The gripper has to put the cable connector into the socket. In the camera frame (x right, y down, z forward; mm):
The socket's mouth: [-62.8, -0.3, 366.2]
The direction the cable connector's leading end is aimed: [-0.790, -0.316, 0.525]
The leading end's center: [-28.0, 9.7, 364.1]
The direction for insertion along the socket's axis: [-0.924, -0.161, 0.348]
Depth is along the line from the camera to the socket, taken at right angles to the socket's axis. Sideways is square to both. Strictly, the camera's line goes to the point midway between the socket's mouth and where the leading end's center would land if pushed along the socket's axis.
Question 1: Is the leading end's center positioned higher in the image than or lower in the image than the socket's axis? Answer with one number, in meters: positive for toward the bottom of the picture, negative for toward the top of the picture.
0.0035

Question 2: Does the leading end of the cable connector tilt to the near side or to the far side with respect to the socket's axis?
far side

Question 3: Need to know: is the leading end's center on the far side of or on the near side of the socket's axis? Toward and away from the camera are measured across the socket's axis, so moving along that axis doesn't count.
far side

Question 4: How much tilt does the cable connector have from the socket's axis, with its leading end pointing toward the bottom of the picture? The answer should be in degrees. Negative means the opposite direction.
-10.6
